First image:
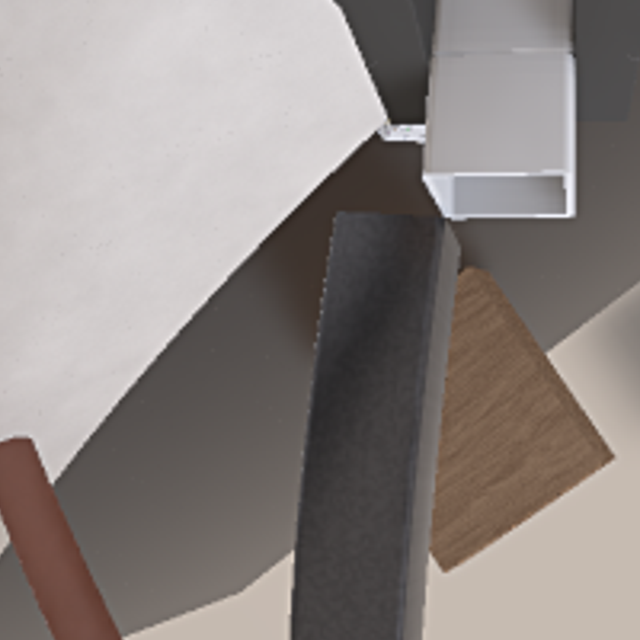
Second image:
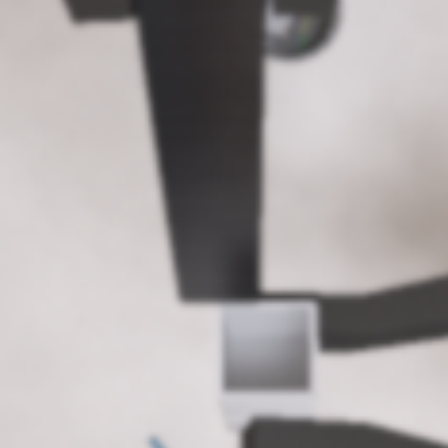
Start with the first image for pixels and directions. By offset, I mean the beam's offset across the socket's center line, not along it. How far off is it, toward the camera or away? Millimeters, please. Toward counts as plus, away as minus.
-14.4 mm
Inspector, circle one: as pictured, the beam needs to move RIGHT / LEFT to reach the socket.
Right
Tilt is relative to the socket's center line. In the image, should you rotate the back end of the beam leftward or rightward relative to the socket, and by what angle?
Rightward, 5°
